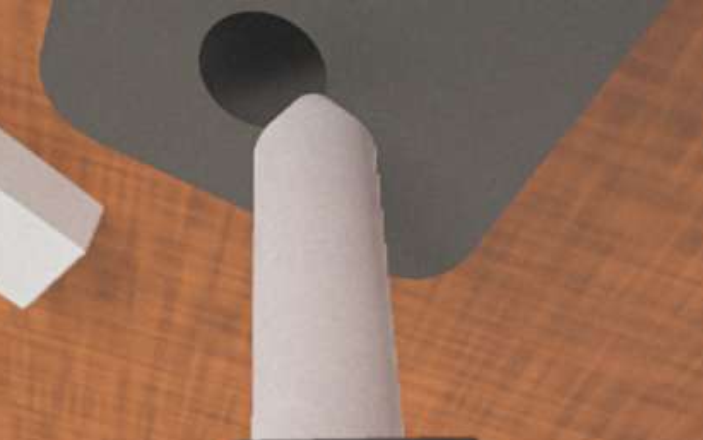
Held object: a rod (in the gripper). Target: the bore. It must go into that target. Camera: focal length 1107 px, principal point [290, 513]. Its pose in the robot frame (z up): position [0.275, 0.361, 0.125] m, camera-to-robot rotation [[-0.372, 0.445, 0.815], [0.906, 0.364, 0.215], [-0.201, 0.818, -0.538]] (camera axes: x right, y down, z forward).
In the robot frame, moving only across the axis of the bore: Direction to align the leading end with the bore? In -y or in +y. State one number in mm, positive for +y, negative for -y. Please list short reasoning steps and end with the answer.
Move right ≈ -6.0 mm, along [-0.11, 0.99, 0.00]
Move away from the camera ≈ 0.3 mm, along [0.99, 0.11, 0.00]
y: -6.0 × 0.99 + 0.3 × 0.11 = -5.9 mm
So: -5.9
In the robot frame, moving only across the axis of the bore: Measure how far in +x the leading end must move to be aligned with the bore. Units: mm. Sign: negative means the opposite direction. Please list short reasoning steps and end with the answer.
Move right ≈ -6.0 mm, along [-0.11, 0.99, 0.00]
Move away from the camera ≈ 0.3 mm, along [0.99, 0.11, 0.00]
x: -6.0 × -0.11 + 0.3 × 0.99 = 1.0 mm
So: 1.0
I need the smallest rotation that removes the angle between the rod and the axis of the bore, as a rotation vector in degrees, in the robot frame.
[11, 7, 0]
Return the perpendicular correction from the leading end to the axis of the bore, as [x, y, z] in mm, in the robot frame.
[0.9, -6.0, 0.0]
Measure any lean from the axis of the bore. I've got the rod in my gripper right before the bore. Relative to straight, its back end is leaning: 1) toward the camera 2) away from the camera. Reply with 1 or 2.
1
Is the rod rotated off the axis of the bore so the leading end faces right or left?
Left
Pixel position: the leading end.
[313, 115]
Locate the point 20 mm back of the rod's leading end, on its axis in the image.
[319, 254]
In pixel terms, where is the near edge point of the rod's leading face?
[319, 94]
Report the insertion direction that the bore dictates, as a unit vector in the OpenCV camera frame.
[0.20, -0.82, 0.54]
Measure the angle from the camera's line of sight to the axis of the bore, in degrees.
37
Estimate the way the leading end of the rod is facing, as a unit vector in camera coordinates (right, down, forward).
[-0.02, -0.81, 0.58]
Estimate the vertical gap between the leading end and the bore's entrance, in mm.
3.7
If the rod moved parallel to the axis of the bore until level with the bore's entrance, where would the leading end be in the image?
[320, 92]
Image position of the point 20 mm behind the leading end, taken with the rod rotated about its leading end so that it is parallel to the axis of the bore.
[269, 257]
